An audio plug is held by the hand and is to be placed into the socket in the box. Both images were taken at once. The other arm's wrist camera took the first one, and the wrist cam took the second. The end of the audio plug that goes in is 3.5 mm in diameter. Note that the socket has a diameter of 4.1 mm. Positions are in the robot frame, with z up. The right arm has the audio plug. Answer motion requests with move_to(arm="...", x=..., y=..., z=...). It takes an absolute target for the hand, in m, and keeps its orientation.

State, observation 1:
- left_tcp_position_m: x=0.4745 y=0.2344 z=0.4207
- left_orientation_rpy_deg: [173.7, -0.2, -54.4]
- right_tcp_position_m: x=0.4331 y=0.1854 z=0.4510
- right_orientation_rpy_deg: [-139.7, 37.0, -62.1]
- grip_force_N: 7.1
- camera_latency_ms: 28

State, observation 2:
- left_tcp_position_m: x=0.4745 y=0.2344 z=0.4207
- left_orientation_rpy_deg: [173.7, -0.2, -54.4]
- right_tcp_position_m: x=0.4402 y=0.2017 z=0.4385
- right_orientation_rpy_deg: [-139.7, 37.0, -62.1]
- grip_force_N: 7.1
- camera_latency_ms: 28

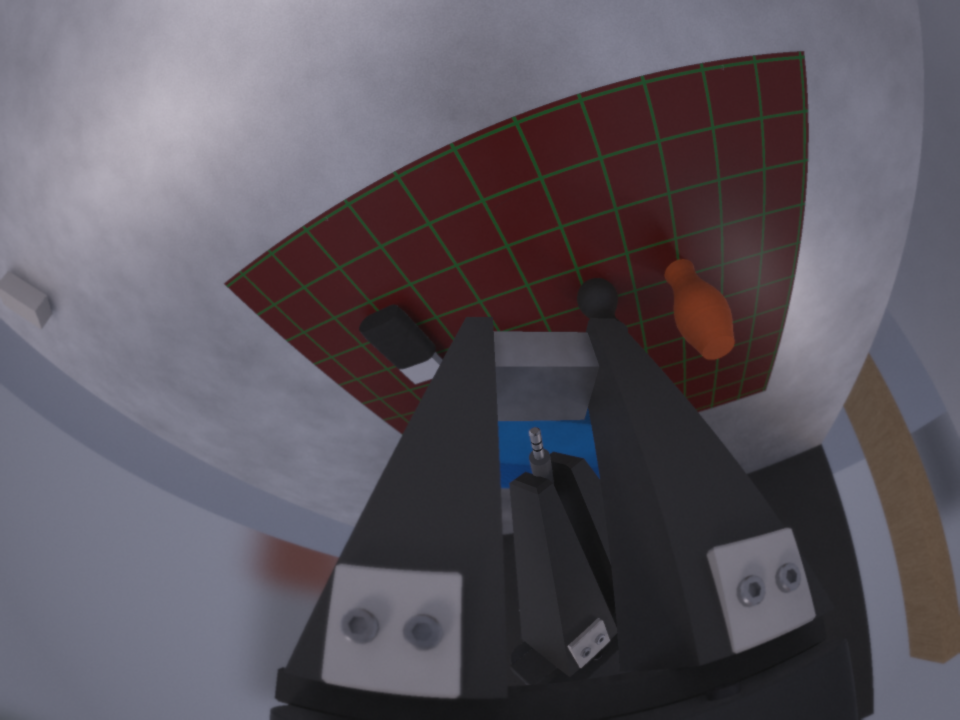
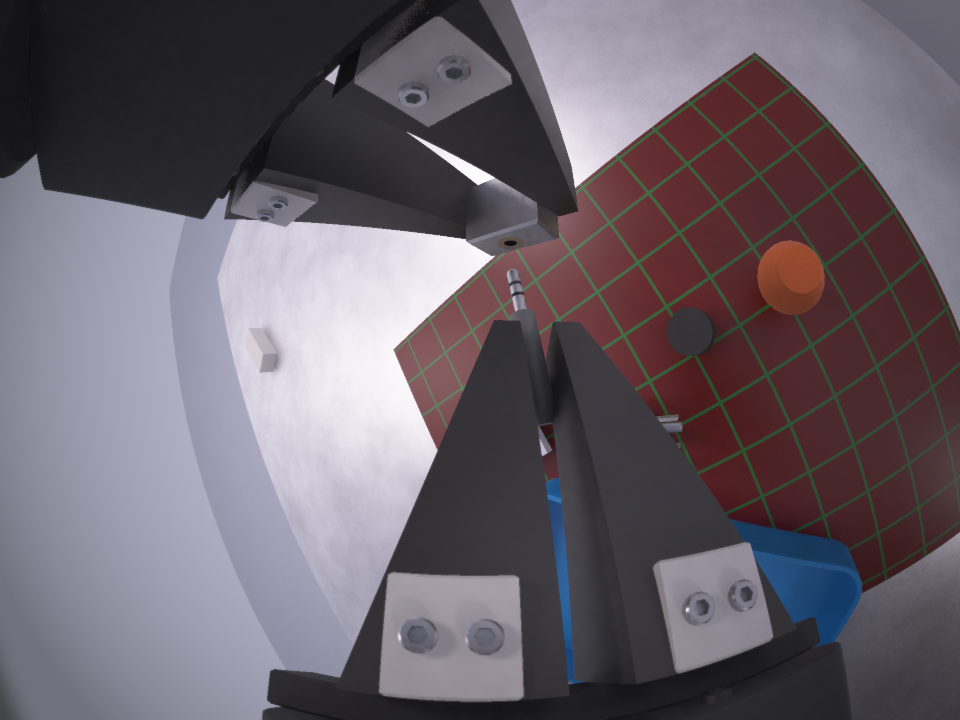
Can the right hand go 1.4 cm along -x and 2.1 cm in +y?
move_to(arm="right", x=0.4262, y=0.2227, z=0.4385)

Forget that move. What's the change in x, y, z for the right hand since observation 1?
x=0.0071 y=0.0163 z=-0.0125
